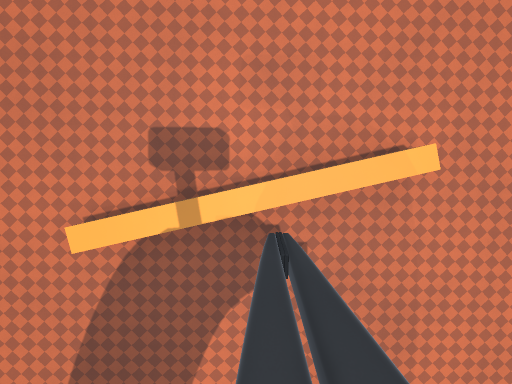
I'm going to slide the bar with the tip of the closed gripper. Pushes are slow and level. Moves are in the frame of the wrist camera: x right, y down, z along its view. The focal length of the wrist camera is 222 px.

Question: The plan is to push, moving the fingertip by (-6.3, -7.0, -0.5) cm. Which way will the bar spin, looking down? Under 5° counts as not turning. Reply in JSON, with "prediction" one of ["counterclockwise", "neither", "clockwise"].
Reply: {"prediction": "clockwise"}
